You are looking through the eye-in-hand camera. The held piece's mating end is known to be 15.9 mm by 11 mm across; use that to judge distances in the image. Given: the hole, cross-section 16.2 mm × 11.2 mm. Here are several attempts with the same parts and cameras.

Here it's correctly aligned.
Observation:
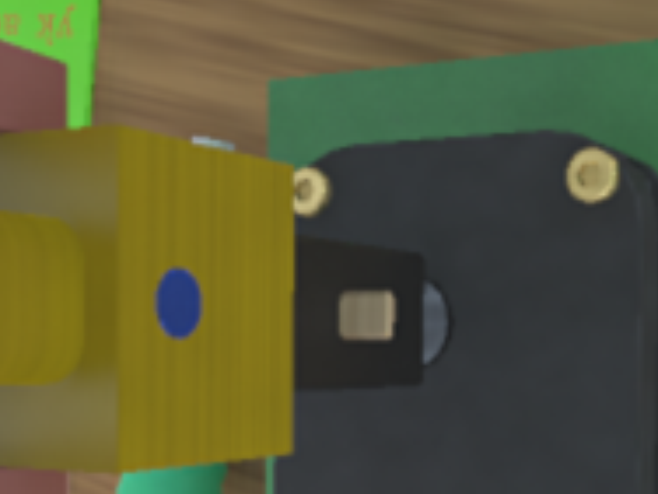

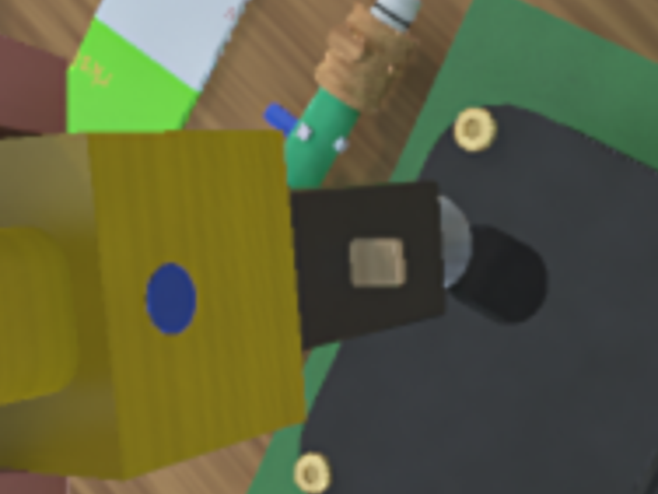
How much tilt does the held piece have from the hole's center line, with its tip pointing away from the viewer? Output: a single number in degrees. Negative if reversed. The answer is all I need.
-3
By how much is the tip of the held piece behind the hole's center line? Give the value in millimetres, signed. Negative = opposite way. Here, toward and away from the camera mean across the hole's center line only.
-0.8
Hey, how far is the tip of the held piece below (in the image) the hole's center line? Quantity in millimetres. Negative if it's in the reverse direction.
-2.6
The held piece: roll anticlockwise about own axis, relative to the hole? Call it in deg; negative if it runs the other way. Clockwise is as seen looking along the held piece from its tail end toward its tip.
28

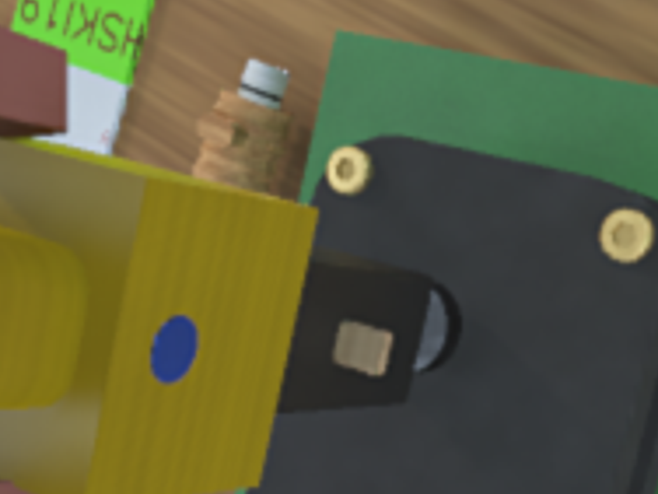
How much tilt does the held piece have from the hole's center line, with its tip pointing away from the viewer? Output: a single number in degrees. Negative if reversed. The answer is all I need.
0
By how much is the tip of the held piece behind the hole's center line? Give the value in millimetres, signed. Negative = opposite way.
-0.1
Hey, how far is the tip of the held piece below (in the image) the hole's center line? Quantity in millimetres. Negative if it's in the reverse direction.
0.1
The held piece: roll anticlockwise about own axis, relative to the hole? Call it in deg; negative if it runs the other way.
0

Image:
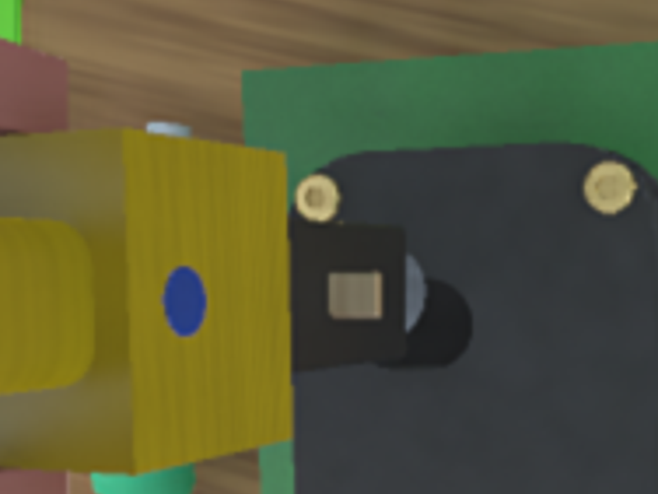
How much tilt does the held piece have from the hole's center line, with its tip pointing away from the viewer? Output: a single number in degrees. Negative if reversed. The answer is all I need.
-6
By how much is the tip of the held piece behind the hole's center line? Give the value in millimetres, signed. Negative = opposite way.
1.9
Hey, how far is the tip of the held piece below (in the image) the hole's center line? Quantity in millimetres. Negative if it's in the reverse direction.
-5.0
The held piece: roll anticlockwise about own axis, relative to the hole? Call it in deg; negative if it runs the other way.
0

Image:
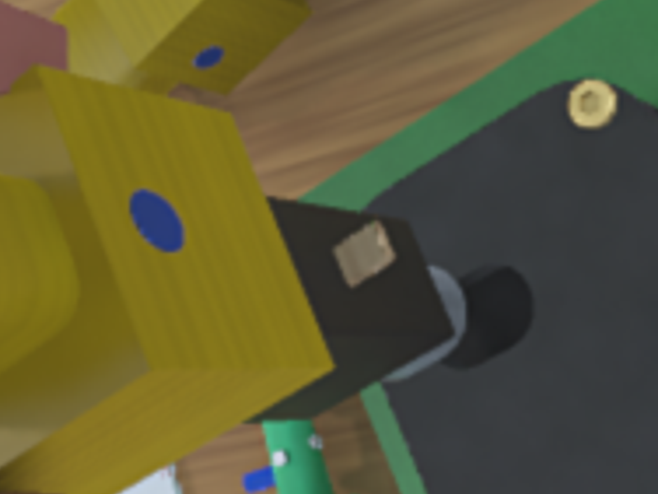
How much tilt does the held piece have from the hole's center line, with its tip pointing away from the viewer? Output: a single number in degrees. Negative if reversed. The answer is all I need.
-2
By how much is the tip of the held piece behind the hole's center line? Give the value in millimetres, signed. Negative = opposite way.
0.9
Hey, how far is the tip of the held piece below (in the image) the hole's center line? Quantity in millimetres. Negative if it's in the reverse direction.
1.3
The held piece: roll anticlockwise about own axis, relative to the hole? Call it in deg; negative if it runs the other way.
0

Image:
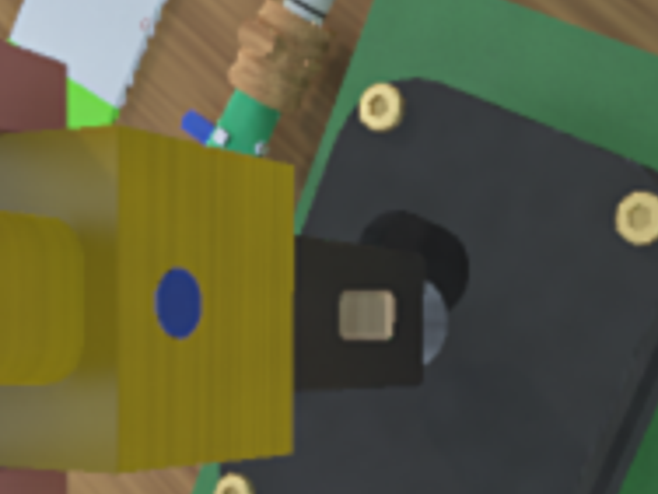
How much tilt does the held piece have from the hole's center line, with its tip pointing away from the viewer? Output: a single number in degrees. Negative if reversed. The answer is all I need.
0
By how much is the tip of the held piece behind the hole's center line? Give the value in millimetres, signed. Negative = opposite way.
-1.3
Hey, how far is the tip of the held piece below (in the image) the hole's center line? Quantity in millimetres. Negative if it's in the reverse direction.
7.3
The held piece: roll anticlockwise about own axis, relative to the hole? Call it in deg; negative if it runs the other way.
24

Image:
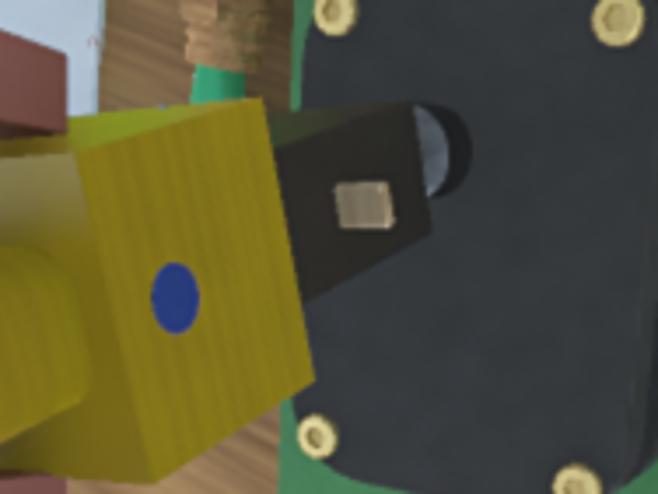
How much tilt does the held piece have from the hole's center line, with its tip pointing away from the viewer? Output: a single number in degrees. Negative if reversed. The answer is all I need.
0
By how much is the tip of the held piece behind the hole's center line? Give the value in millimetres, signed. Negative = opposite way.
-2.2
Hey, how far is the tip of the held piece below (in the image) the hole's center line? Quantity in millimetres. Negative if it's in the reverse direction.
0.2
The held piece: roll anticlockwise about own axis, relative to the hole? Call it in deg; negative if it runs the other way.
8

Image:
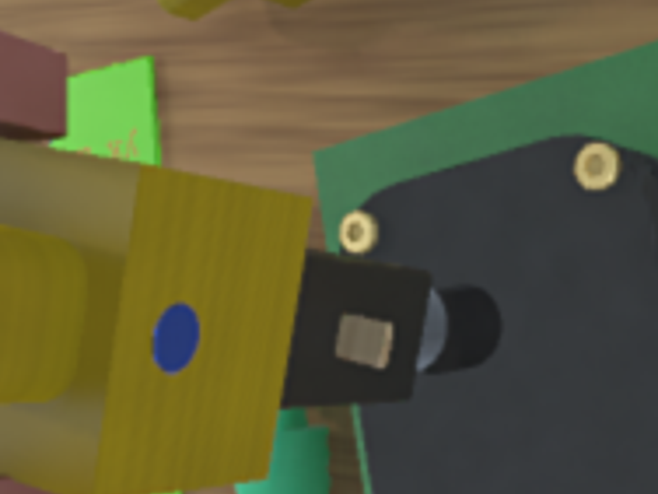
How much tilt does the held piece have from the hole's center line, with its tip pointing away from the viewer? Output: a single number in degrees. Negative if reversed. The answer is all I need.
4
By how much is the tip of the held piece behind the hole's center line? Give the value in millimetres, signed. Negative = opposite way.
-4.7
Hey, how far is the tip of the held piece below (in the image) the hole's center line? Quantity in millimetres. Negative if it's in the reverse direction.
-0.9
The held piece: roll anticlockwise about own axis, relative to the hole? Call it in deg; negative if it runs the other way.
-21
